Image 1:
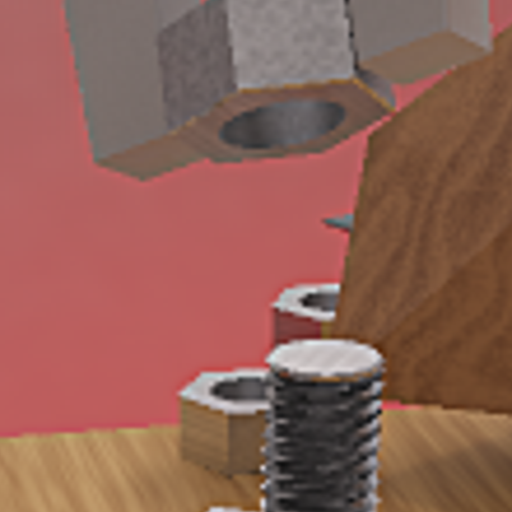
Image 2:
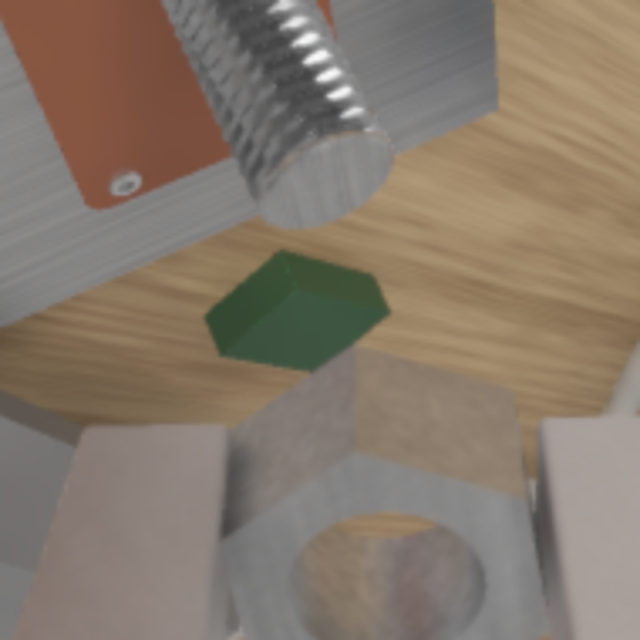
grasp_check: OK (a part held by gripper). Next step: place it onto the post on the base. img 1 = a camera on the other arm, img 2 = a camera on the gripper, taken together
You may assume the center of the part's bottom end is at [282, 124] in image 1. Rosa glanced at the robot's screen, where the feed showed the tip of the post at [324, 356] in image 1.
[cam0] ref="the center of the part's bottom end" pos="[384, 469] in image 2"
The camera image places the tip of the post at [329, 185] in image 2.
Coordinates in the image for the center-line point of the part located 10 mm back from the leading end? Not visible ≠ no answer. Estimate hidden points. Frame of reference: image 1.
[269, 24]
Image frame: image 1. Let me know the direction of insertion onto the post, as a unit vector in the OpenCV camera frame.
[0.03, 0.88, 0.48]
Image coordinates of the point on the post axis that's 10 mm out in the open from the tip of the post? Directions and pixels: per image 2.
[382, 292]
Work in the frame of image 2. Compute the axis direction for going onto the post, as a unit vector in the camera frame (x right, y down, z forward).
[-0.40, -0.68, 0.61]
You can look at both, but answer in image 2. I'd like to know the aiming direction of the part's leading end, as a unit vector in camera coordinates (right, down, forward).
[0.00, -0.40, 0.92]
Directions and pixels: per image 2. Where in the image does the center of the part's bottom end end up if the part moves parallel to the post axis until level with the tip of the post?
[265, 210]
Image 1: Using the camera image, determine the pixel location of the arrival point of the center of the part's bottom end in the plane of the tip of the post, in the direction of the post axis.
[276, 349]
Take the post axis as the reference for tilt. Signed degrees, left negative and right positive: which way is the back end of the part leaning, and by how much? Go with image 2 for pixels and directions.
-16°
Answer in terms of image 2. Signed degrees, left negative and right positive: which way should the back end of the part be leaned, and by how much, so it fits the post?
+16°
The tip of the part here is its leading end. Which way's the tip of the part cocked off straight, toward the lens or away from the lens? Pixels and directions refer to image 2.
Away
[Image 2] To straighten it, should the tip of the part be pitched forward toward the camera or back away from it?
The tip should be pitched forward toward the camera.
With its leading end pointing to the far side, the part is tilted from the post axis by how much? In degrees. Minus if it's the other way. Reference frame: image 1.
-32
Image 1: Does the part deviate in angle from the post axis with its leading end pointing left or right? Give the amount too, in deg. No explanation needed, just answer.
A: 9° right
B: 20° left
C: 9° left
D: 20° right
A
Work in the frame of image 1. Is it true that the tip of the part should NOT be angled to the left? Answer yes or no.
no
